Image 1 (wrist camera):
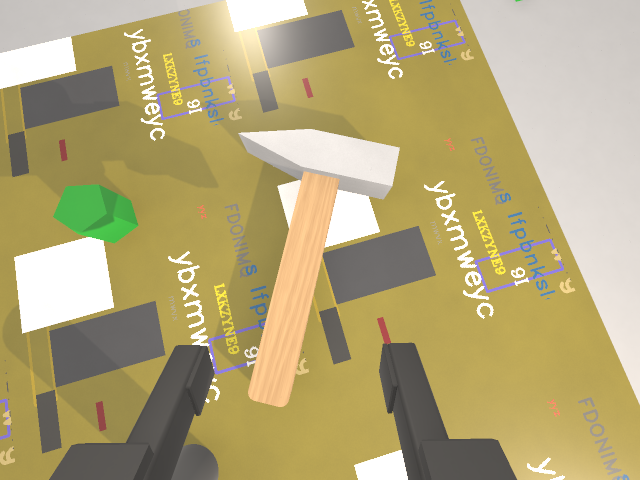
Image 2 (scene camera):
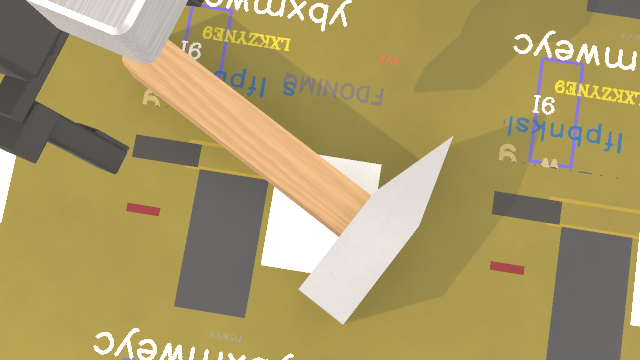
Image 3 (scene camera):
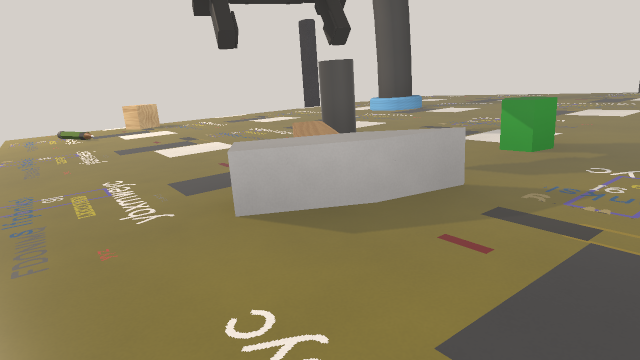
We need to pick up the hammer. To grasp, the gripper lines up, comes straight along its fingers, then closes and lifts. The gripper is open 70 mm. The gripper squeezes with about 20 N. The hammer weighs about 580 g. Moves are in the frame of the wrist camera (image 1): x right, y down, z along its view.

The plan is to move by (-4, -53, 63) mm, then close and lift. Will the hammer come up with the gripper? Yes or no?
No

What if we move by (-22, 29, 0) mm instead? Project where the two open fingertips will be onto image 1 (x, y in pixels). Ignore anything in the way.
(158, 429) and (327, 427)

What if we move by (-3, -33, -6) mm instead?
(199, 281) and (377, 279)

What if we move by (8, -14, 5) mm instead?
(233, 322) and (396, 320)

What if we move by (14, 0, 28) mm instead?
(259, 337) and (397, 335)
